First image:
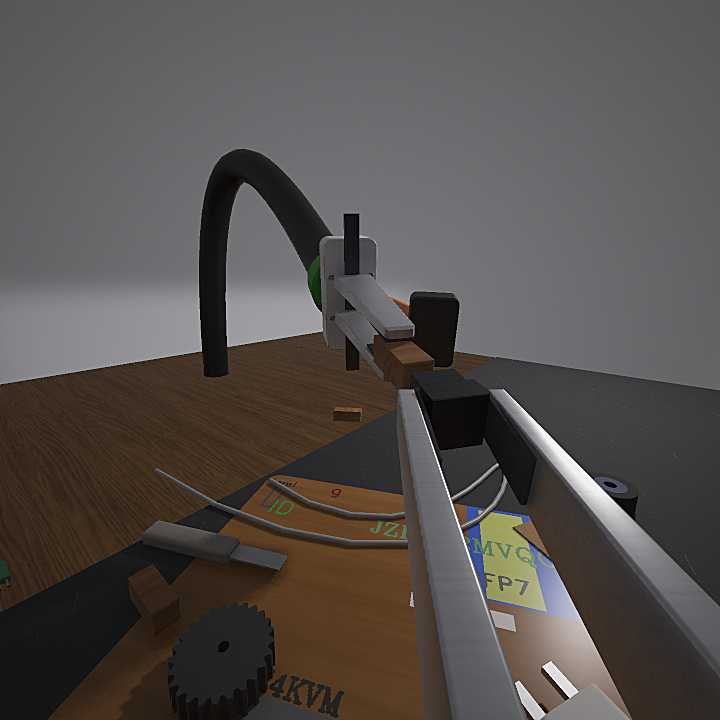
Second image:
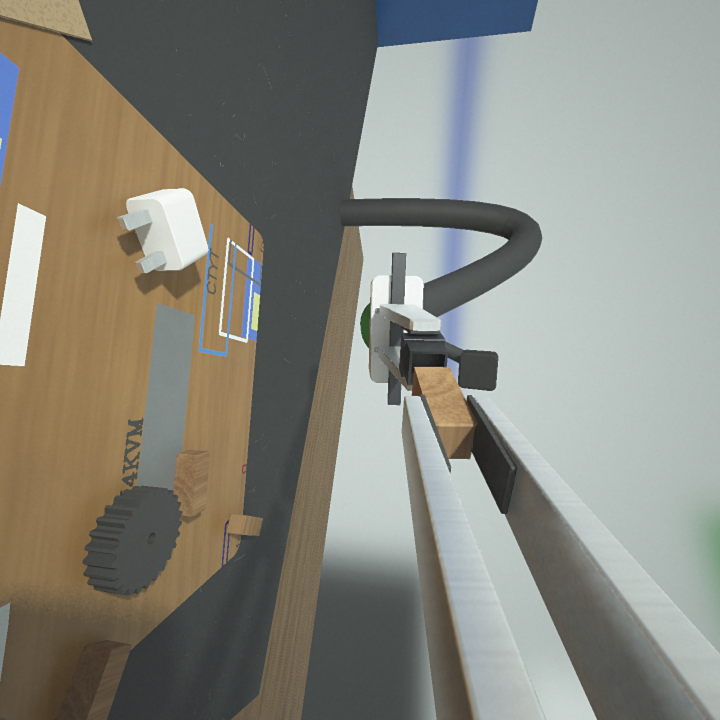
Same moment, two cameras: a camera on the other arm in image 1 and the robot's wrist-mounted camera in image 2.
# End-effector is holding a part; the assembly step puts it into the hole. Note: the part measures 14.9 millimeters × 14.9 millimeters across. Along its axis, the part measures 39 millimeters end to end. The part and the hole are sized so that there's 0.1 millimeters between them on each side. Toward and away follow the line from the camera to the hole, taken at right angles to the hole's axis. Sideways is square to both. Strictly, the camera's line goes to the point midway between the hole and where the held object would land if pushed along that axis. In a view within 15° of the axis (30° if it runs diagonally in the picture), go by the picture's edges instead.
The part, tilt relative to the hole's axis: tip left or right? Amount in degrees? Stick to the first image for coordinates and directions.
right, 4°

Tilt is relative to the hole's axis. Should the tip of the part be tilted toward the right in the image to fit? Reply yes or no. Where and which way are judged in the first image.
no

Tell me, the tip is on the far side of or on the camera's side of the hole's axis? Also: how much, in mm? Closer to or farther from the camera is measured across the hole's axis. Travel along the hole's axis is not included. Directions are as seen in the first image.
far side, 2.0 mm

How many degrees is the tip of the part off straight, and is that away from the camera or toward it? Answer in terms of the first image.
3°, away from the camera

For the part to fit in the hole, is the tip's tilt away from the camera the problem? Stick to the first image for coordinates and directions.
Yes

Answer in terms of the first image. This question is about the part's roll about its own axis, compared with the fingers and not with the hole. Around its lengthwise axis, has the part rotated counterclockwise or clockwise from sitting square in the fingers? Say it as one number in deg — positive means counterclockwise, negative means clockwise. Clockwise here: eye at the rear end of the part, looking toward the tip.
0

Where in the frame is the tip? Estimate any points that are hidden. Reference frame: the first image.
[418, 377]

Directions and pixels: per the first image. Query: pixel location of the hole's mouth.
[430, 390]

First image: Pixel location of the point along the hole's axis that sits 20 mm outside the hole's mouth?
[413, 369]

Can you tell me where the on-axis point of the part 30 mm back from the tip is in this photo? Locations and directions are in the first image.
[392, 352]

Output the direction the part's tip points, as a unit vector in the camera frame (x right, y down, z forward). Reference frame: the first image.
[0.29, 0.36, -0.89]

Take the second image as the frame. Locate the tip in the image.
[429, 381]

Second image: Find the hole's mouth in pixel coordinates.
[427, 369]

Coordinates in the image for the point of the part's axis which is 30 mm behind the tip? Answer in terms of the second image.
[445, 425]

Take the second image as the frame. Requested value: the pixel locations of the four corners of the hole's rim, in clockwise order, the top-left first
[412, 353], [445, 354], [442, 383], [410, 383]

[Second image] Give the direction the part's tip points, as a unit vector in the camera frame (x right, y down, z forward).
[-0.01, -0.44, 0.90]

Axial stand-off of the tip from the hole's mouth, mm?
15.3 mm

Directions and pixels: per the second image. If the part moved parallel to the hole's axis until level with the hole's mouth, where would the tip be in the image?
[423, 367]

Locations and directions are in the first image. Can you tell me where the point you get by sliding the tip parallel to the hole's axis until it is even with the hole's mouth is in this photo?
[432, 394]

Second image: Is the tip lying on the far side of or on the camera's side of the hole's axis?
camera's side

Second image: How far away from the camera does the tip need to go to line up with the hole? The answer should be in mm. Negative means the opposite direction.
1.6
